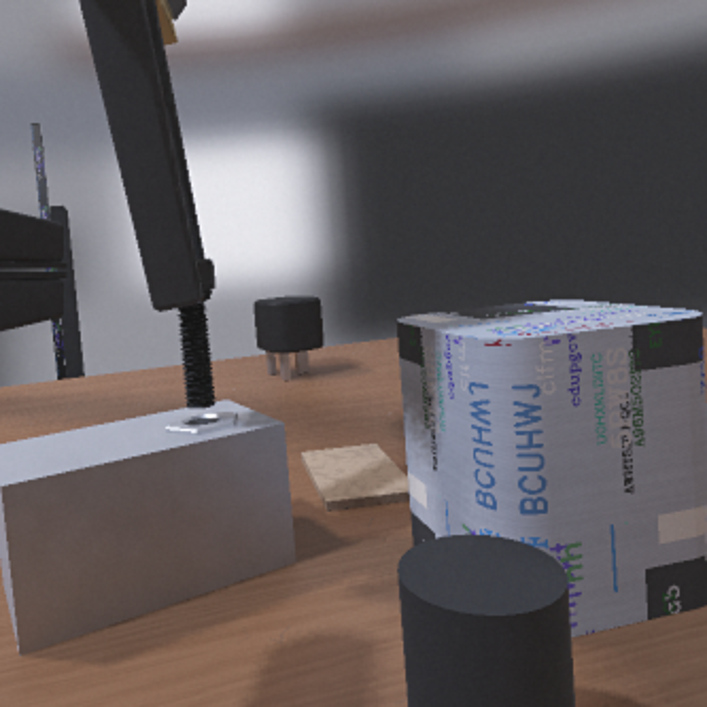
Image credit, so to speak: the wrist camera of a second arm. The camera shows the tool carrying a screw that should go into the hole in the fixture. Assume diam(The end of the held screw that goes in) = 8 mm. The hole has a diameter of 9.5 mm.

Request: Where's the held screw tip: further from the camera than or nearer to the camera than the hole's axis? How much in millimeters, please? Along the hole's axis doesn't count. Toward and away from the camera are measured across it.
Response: Hard to tell from this view: probably between 8.0 mm nearer and 2.0 mm further. A closer look or another angle would help.
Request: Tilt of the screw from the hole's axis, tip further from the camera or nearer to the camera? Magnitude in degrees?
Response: 0°
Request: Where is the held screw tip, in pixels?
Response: (201, 405)
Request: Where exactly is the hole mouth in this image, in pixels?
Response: (202, 419)
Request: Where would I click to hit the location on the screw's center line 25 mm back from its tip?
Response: (192, 310)
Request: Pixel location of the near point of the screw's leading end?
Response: (201, 409)
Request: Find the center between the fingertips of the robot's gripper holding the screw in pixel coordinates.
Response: (185, 305)
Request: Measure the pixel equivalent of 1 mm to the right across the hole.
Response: 3.8
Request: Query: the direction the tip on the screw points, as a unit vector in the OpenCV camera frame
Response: [0.09, 0.99, 0.06]
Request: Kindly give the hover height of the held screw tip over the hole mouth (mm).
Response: 3.8 mm
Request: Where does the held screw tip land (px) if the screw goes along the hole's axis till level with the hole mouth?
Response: (202, 420)
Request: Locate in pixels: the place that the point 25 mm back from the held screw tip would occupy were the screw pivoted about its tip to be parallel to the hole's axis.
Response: (192, 310)
